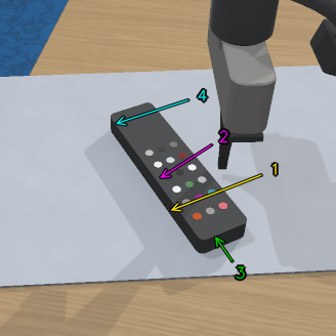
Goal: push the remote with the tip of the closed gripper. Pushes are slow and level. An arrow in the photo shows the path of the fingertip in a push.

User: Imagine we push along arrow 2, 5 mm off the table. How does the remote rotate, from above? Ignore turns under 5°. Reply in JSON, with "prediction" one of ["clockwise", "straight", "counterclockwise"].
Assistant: {"prediction": "counterclockwise"}
